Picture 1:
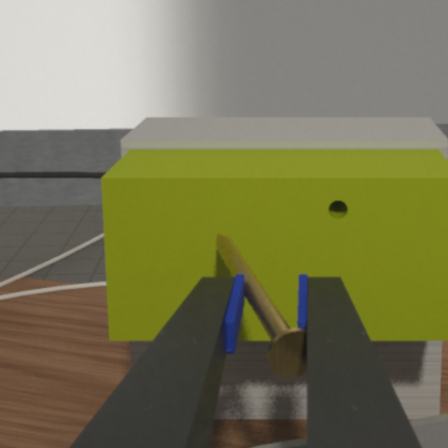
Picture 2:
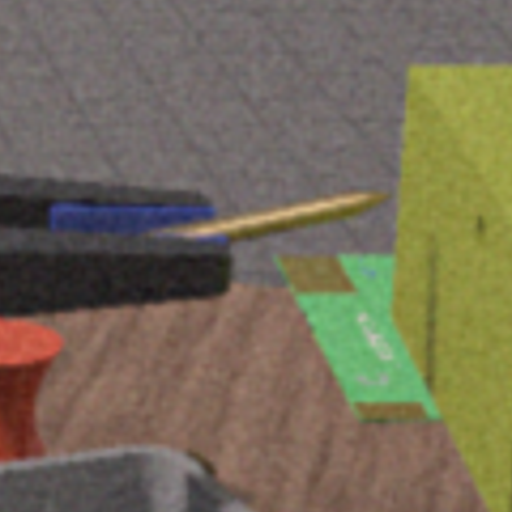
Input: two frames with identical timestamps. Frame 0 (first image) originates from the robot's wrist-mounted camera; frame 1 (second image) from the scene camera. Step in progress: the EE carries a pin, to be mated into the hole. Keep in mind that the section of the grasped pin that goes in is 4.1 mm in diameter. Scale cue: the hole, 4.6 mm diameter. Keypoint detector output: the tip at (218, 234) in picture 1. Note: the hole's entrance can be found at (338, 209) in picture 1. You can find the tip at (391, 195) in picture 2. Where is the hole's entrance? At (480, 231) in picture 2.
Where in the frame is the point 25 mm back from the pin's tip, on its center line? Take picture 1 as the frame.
(247, 280)
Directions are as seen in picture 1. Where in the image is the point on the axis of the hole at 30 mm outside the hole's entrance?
(343, 250)
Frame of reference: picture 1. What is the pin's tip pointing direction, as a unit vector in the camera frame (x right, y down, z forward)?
[-0.33, -0.27, 0.90]
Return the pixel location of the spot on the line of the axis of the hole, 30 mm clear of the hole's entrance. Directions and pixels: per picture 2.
(261, 231)
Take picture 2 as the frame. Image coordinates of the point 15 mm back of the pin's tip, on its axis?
(299, 214)
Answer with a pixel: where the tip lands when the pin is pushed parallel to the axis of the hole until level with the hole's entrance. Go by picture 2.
(438, 195)
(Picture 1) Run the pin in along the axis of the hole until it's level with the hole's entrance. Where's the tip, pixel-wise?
(221, 225)
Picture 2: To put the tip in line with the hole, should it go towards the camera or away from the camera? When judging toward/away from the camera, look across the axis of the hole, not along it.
Towards
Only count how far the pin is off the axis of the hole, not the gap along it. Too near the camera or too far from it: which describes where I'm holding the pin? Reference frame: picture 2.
Too far from it.
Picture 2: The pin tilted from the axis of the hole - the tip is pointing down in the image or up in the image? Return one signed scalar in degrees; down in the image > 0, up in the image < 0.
-11
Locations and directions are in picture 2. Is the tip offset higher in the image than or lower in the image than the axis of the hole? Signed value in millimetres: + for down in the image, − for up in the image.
-5.0
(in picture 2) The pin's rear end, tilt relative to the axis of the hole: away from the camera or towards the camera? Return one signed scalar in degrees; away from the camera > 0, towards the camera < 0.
-17
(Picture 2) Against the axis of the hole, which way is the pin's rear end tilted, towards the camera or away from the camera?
Towards
